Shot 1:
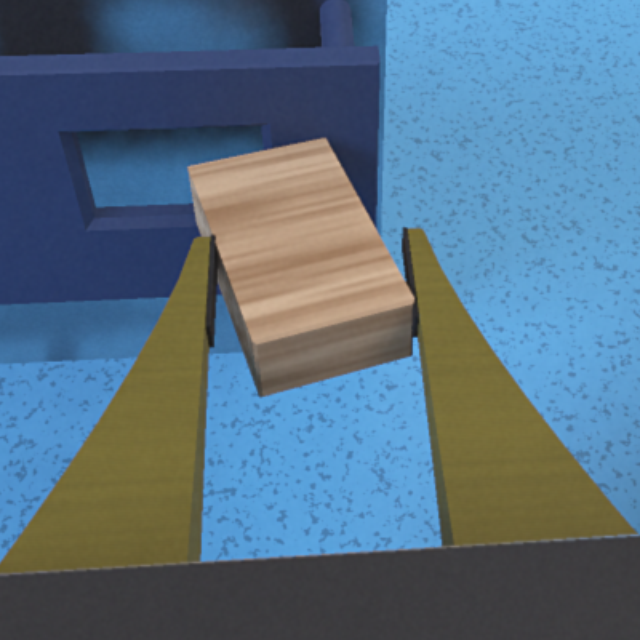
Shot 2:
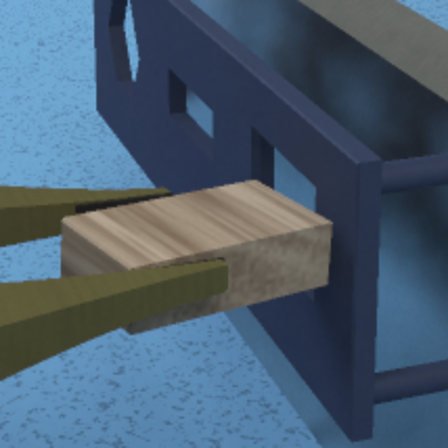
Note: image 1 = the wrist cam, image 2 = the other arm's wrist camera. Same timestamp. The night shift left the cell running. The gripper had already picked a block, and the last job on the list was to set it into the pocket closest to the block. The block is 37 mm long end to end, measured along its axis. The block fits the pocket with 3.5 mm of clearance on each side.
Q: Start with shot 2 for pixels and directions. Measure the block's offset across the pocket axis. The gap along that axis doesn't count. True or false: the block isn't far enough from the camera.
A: True
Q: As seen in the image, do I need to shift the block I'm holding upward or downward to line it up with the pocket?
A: upward
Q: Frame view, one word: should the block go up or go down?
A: up
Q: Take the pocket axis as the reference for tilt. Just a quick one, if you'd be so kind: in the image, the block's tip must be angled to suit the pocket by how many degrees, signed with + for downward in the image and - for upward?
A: +3°
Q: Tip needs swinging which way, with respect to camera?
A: Toward the camera.
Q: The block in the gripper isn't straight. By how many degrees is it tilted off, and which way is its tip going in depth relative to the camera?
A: 16°, tip away from the camera
